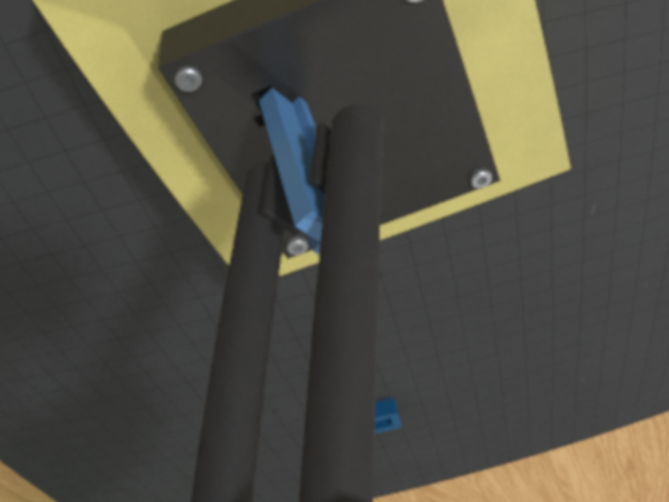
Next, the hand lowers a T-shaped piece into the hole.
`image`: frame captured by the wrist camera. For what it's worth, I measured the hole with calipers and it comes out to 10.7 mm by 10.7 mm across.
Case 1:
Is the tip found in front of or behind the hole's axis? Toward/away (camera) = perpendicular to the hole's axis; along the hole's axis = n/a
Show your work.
Tip at [279, 105], hole at [269, 105]
Gap along the axis ≈ 1.9 mm
Pushed straight in, it lands at [279, 100]
Its miss has a component of 3.9 px toward the viewer
Scale that way ≈ 3.2 px/mm
Offset = 3.9 / 3.2 = 1.2 mm
Final answer: in front
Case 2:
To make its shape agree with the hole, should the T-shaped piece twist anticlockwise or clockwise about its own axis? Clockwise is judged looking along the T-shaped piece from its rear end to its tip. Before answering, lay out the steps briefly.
Across its tip, its midline runs from [266, 118] to [292, 91]
Matched to the hole, that would run from [262, 113] to [296, 96]
So it's rolled about 22° anticlockwise
Final answer: clockwise
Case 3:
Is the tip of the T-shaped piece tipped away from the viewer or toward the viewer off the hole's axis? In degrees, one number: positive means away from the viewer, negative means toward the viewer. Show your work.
Tip at [279, 105]
50 mm back along its center line: [320, 229]
If it were straight, that would be at [299, 260]
The difference has a component of 24.8 px toward the viewer
At about 3.42 px/mm, that's 24.8 / 3.42 = 7.3 mm
Its rear end leans asin(7.3 / 50) = 8° that way, so its tip points away from the viewer
Final answer: +8
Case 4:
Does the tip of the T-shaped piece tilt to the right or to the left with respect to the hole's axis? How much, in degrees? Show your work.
Tip at [279, 105]
50 mm back along its center line: [320, 229]
If it were straight, that would be at [299, 260]
The difference has a component of 24.4 px to the right
At about 5.16 px/mm, that's 24.4 / 5.16 = 4.7 mm
Its rear end leans asin(4.7 / 50) = 5° that way, so its tip points to the left
Final answer: 5 degrees left
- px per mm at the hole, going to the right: 4.0
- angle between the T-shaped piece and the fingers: 21 degrees
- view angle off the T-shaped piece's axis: 30 degrees
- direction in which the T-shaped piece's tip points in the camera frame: [-0.29, -0.53, 0.80]
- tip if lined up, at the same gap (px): [269, 110]
